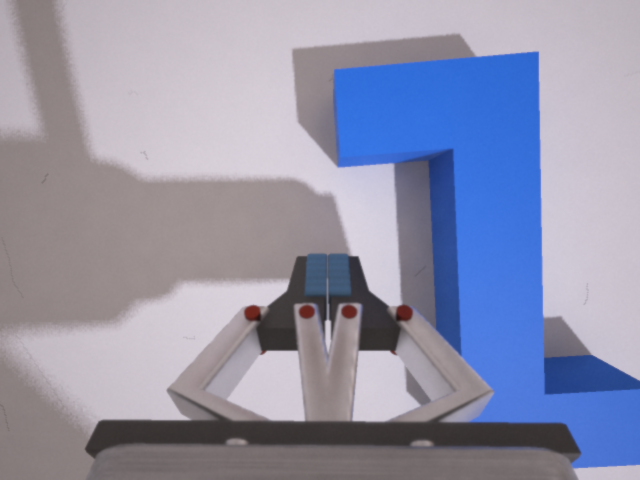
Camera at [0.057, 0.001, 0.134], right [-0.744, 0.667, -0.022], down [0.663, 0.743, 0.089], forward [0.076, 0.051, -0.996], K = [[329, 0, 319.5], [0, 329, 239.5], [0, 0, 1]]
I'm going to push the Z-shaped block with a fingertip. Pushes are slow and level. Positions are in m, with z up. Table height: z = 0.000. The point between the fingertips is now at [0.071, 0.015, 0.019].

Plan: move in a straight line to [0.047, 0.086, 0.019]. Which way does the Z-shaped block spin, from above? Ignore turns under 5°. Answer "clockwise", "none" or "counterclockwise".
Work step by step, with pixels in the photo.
The push goes from [327, 267] to [509, 369].
In the photo, it goes mostly right.
The center of mass is at [481, 268]. Projected to the push's height, it's at [490, 271].
The push's line passes below the center of mass.
Pushing right, below the center of mass, turns it counterclockwise.
Answer: counterclockwise
